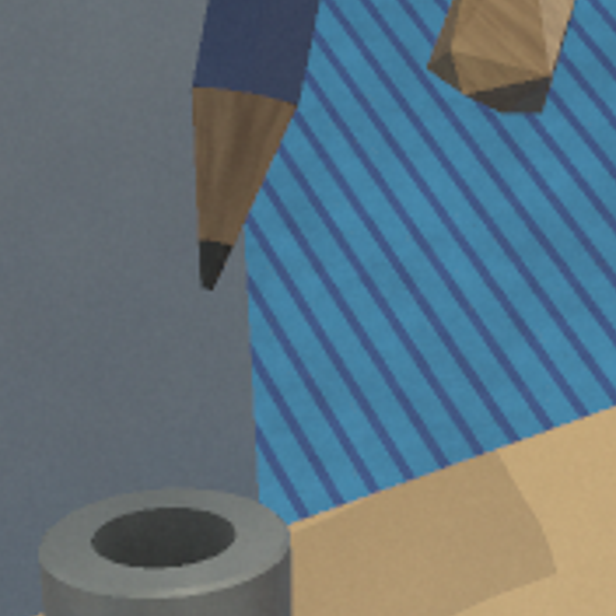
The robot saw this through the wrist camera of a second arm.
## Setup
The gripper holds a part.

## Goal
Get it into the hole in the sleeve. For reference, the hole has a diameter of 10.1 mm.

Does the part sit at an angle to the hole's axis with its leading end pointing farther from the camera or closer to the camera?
Closer
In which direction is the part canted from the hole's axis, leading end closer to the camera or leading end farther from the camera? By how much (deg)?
19 deg closer
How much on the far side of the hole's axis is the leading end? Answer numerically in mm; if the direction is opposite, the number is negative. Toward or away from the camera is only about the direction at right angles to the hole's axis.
0
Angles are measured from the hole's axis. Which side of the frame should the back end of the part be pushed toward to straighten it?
Left
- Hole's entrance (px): (163, 537)
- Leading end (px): (206, 289)
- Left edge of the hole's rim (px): (91, 541)
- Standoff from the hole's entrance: 17 mm
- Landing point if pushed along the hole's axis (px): (216, 535)
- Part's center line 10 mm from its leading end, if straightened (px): (201, 131)
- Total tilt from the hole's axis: 23 deg
